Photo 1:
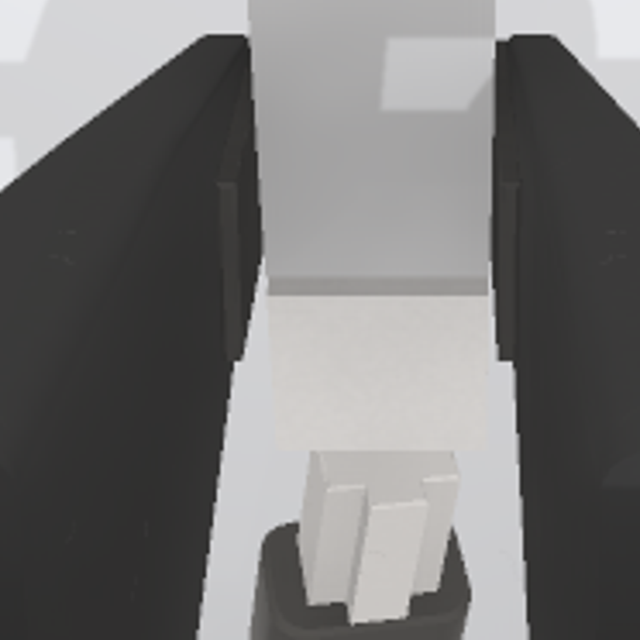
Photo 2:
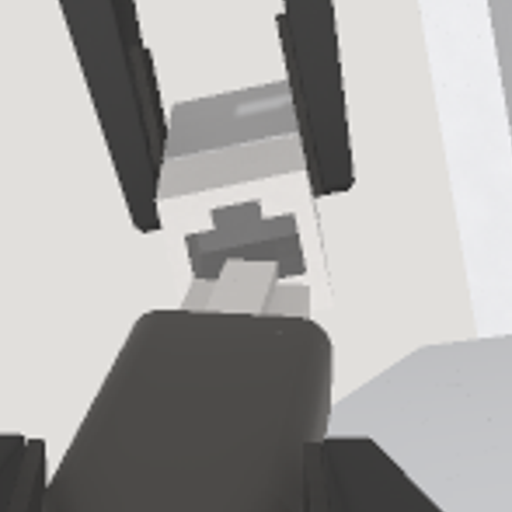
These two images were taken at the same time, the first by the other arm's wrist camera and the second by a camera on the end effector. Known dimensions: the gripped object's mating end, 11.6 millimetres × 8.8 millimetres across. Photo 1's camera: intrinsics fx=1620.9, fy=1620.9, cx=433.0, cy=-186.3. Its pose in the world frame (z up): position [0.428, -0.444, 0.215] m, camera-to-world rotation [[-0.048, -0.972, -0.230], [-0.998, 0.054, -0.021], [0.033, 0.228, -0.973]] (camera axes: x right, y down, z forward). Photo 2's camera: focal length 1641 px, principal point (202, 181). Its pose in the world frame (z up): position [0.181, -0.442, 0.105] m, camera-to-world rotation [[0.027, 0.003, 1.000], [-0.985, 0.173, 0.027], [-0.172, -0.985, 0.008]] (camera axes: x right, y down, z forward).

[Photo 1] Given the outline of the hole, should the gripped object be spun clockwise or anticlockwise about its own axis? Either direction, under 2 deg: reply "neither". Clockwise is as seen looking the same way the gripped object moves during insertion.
Anticlockwise
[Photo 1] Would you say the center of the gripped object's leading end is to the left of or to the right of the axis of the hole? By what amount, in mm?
Right, 0.1 mm
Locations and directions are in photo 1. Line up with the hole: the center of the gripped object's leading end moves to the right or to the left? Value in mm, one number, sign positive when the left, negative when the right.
0.1
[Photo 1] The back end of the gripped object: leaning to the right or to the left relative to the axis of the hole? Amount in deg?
Left, 7.9 deg
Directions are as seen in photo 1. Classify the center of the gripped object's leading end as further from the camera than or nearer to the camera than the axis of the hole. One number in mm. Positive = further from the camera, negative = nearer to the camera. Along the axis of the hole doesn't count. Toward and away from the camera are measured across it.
2.3
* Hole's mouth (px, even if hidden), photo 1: (384, 372)
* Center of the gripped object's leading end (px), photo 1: (387, 451)
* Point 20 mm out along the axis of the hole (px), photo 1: (387, 538)
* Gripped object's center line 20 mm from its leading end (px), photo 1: (360, 603)
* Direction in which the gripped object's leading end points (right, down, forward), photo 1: [0.14, -0.88, -0.46]
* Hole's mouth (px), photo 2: (245, 254)
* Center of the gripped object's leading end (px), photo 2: (251, 312)
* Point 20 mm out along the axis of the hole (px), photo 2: (247, 318)
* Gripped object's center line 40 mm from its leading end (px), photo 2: (186, 499)
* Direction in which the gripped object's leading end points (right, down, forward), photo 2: [0.15, -0.28, 0.95]
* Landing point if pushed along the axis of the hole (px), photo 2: (250, 275)
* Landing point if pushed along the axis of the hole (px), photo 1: (385, 350)
